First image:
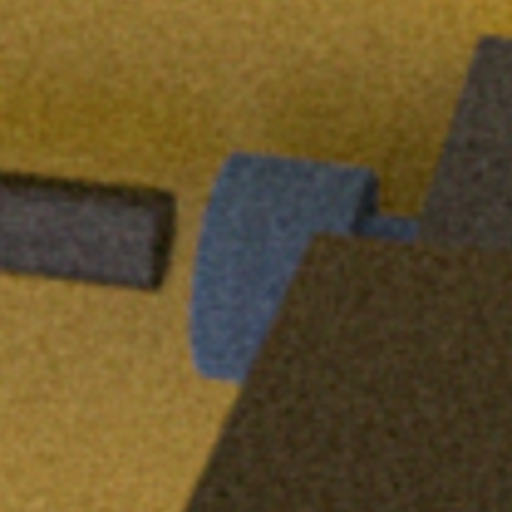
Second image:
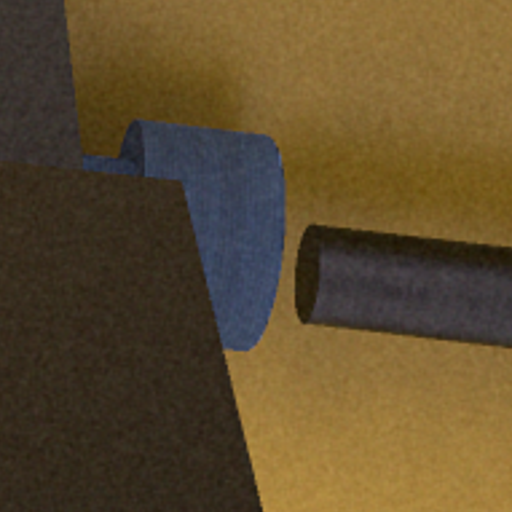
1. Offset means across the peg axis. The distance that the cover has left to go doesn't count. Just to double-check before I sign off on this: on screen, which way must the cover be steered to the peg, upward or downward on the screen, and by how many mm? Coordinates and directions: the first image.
Upward, 1.3 mm
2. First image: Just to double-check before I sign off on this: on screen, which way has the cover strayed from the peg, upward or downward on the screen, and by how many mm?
Downward, 1.3 mm
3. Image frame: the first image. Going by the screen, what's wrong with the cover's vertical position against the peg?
It's low
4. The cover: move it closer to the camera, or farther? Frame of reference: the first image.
Closer
